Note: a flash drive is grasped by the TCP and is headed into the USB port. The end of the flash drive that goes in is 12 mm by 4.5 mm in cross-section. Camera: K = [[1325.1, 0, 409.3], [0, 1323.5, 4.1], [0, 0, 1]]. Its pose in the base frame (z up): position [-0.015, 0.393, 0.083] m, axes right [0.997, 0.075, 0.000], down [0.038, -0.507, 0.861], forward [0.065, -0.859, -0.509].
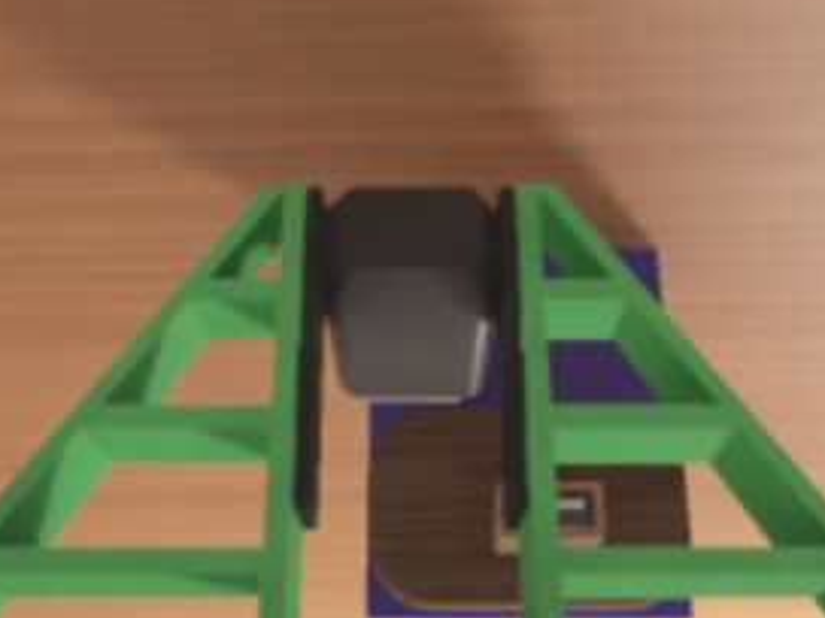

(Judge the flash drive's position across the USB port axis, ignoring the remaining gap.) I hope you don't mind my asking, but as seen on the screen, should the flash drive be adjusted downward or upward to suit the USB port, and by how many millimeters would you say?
Downward, 7.7 mm
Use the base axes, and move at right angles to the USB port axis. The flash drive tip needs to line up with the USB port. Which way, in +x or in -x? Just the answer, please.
+x
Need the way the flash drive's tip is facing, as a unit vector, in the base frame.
[0.08, -1.00, 0.00]
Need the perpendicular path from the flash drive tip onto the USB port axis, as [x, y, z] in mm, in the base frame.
[20.1, 1.7, 7.7]
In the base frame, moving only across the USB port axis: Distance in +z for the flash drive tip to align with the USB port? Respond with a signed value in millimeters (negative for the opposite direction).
+7.7
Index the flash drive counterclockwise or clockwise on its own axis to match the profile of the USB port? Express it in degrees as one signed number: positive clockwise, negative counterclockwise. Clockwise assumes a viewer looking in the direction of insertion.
0
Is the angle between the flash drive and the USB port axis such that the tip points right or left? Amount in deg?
0°
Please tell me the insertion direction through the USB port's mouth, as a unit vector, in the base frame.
[0.08, -1.00, 0.00]
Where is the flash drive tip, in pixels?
(410, 382)
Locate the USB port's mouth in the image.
(551, 509)
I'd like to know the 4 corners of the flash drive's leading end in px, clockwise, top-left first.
(361, 364), (459, 363), (460, 401), (361, 401)
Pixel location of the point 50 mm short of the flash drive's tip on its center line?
(410, 235)
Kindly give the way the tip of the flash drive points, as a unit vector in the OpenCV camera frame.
[0.00, 0.51, 0.86]
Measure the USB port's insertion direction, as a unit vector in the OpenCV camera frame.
[0.01, 0.51, 0.86]
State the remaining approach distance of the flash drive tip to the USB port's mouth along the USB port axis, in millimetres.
Hard to tell when looking along the axis: about 23 to 45 mm. A side view would settle it.
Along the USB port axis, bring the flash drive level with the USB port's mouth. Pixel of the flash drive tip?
(412, 454)
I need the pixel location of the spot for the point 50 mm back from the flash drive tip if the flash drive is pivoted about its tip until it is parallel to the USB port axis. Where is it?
(406, 235)
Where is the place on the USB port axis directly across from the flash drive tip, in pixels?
(580, 447)
